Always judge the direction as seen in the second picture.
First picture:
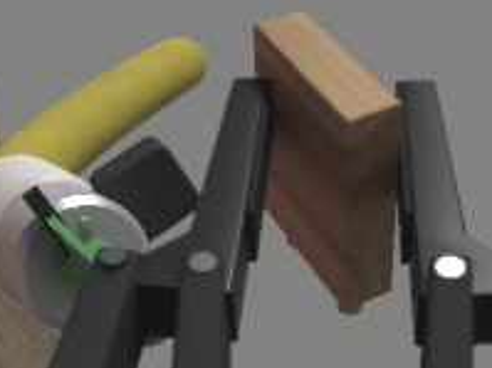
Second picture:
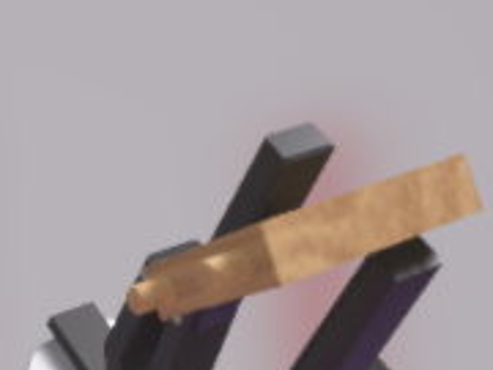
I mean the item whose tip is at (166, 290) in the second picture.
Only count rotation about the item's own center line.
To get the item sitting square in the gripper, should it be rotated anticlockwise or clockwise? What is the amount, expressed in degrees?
Anticlockwise, 30.8°
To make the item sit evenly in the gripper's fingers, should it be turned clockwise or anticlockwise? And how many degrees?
Anticlockwise, 30.8°
